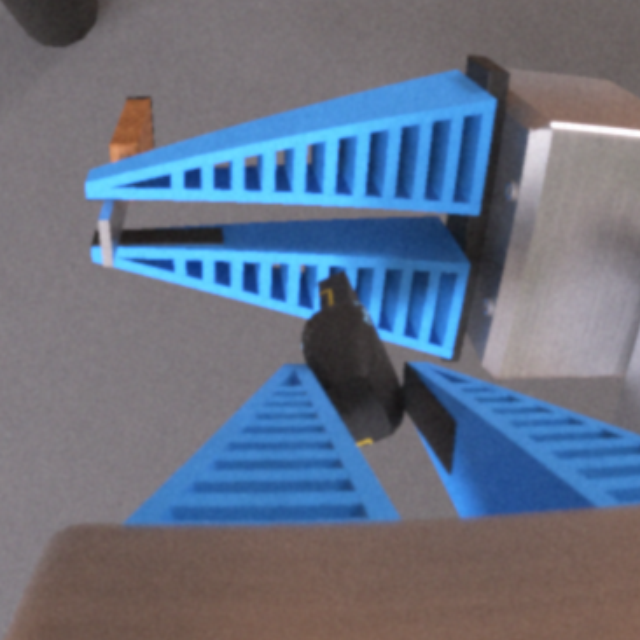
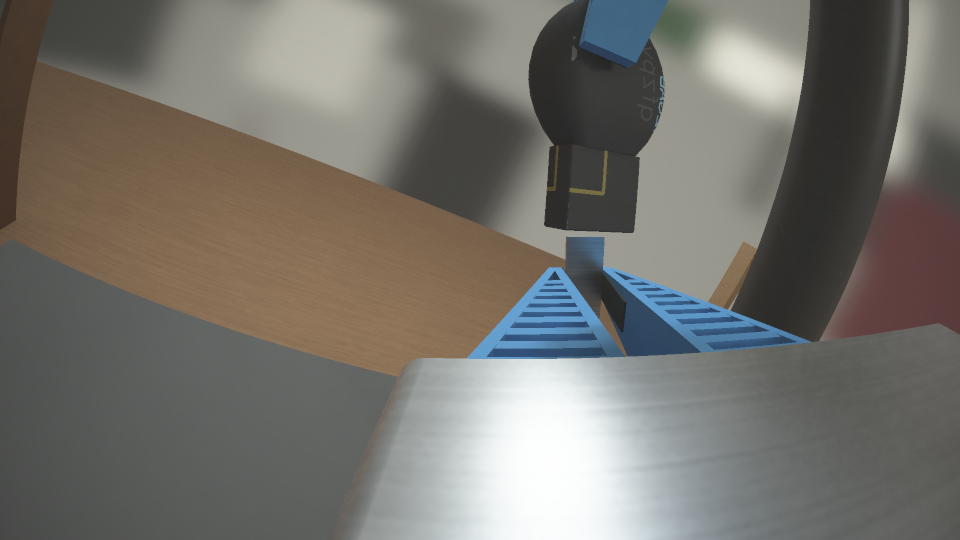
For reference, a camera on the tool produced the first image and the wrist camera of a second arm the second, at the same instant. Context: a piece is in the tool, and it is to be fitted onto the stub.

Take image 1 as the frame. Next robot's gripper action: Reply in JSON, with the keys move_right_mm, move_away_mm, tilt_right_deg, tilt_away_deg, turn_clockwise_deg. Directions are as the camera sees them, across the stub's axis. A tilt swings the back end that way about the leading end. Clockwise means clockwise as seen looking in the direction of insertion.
{"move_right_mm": -59.3, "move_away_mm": -12.1, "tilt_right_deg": 5, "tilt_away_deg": 4, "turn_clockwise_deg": 27}

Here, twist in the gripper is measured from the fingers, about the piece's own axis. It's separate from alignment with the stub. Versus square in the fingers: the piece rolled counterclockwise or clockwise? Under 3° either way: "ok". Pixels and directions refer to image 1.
counterclockwise
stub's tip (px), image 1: [105, 244]
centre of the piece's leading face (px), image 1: [345, 305]
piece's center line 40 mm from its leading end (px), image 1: [357, 397]
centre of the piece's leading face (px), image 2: [590, 229]
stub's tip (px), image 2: [585, 236]
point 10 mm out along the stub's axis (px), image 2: [586, 207]
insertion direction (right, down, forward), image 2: [0.01, 0.97, 0.24]
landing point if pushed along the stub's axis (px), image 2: [587, 288]
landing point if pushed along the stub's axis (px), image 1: [338, 281]
